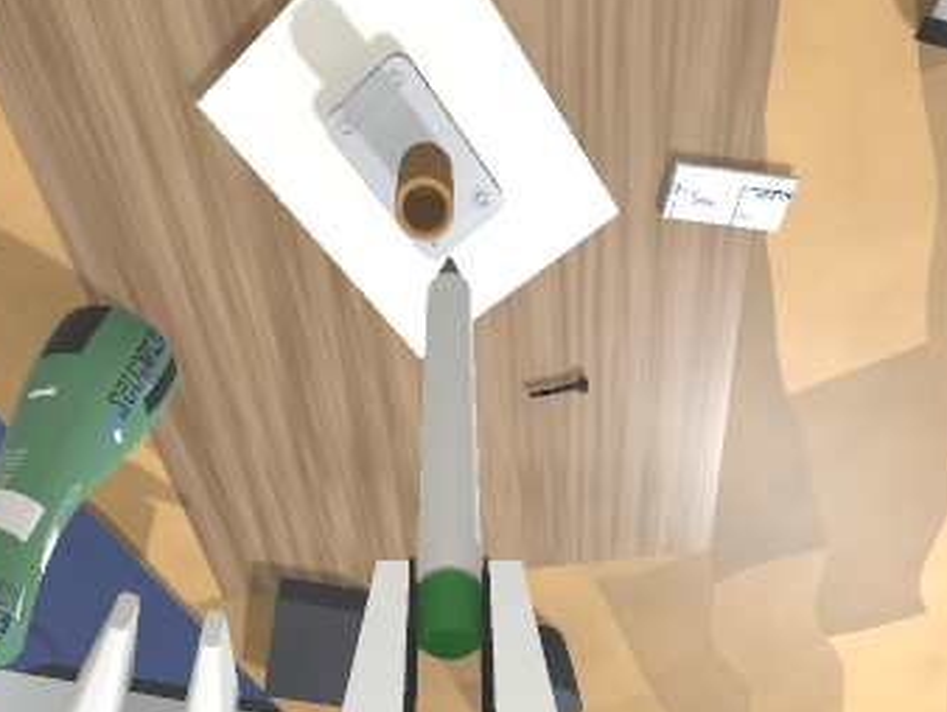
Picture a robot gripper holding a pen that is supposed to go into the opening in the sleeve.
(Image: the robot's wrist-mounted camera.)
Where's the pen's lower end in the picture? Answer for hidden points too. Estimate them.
(449, 257)
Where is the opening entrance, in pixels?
(424, 209)
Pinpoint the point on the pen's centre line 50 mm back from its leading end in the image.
(449, 390)
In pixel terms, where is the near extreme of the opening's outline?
(424, 186)
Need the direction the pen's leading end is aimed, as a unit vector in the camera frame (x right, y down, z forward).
[0.00, -0.77, 0.63]
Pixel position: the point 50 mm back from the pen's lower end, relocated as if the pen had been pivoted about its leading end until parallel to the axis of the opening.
(452, 357)
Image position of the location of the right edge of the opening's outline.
(446, 210)
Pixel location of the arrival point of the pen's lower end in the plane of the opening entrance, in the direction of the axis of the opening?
(448, 226)
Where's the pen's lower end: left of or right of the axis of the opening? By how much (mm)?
right, 6.3 mm
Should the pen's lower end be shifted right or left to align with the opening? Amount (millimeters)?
left, 6.3 mm
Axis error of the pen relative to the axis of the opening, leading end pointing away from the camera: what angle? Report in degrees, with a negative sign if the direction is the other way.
-9
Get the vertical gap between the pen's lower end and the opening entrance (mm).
21.1 mm
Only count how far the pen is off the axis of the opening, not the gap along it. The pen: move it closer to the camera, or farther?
Closer
